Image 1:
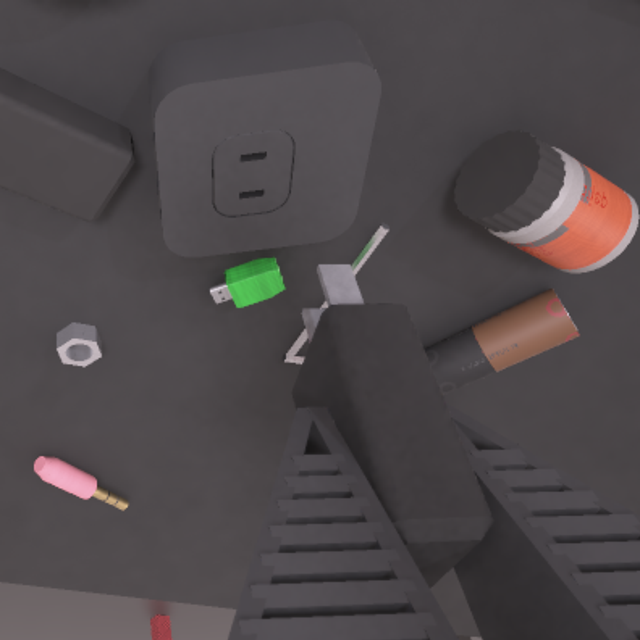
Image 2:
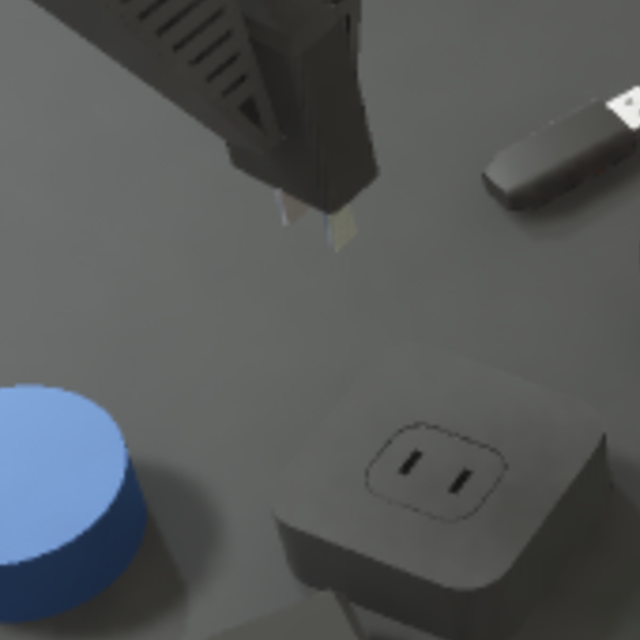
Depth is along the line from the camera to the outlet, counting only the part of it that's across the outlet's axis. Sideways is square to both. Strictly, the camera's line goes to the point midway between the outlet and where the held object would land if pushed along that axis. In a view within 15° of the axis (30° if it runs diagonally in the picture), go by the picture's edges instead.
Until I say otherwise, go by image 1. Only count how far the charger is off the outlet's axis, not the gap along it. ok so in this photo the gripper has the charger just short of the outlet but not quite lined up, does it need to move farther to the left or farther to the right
farther to the left
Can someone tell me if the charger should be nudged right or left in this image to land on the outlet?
It should be nudged left.
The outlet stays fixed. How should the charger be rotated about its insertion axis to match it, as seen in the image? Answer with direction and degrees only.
counterclockwise 8 degrees
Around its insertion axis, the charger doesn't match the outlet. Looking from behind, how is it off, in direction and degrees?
Clockwise by 8°
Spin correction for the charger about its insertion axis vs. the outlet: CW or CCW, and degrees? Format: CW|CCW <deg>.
CCW 8
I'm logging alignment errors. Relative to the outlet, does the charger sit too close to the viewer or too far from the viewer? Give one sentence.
It sits too close to the viewer.
